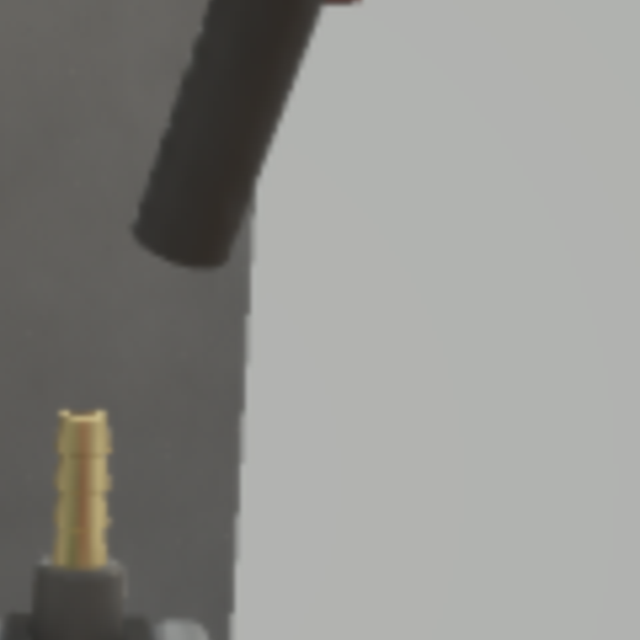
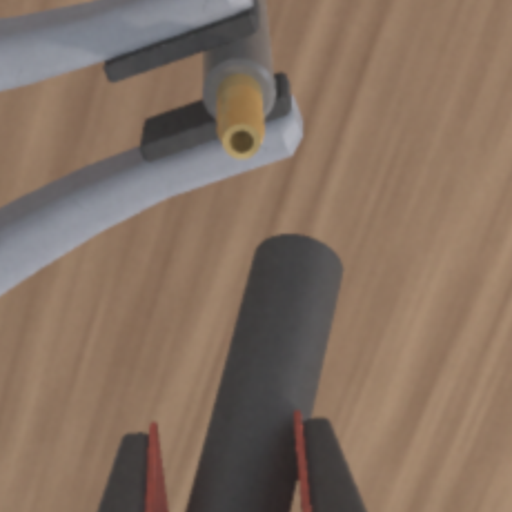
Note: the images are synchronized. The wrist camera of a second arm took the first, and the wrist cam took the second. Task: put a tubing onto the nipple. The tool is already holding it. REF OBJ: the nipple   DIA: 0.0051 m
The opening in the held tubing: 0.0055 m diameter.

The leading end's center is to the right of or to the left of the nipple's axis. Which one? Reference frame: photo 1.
right
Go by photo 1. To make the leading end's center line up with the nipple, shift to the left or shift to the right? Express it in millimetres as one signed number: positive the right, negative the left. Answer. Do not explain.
-8
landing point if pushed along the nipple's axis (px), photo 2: (291, 199)
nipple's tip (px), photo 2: (241, 141)
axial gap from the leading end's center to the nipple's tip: 15 mm
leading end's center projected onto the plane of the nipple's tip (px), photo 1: (173, 413)
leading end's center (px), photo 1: (178, 246)
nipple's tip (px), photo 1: (83, 415)
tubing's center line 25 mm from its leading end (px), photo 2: (248, 468)
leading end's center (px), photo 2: (298, 262)
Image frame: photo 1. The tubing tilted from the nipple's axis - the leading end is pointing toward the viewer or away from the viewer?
away
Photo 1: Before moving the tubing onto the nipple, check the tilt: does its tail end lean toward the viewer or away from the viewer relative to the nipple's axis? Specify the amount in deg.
toward, 20 degrees
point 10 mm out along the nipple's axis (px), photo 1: (86, 302)
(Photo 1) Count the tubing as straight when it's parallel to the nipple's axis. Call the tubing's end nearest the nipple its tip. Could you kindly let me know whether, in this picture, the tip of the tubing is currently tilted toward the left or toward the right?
The tip is tilted toward the left.
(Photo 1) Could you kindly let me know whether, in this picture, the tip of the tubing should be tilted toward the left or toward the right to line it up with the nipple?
The tip should be tilted toward the right.
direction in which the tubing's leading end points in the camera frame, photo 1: [-0.29, 0.83, 0.49]
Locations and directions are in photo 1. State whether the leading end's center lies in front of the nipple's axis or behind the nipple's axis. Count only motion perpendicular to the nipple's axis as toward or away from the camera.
behind
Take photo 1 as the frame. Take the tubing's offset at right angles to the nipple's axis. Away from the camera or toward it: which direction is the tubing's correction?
Toward the camera.
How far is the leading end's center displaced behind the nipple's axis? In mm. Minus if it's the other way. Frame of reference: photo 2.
+7
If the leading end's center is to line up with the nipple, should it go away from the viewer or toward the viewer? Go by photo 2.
toward
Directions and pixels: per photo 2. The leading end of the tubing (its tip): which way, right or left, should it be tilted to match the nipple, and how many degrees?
Left, 15°
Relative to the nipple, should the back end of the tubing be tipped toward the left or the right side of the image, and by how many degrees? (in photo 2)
Toward the right side, 15 degrees
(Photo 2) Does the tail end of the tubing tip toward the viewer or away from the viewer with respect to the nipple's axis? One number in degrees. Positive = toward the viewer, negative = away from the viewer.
-22
